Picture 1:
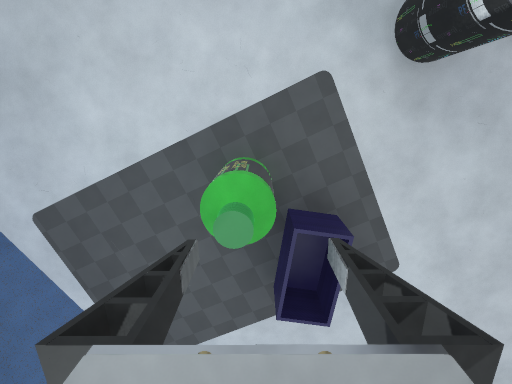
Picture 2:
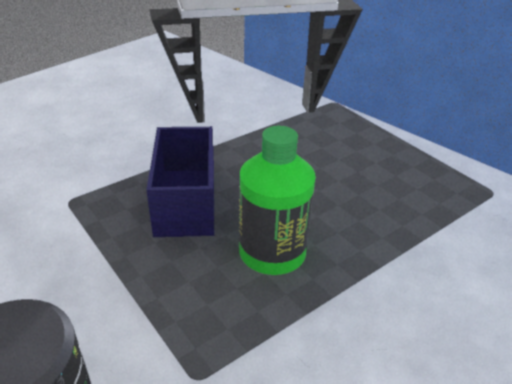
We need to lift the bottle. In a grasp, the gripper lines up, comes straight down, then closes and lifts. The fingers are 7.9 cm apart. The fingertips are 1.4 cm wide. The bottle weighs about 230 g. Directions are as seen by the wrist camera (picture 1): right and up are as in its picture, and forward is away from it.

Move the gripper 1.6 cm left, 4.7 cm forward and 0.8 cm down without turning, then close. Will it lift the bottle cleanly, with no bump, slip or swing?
No.

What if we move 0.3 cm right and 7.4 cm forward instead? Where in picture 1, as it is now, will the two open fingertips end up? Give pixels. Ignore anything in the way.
(220, 231) and (308, 230)

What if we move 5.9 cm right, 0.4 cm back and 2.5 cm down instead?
(295, 293) and (429, 292)
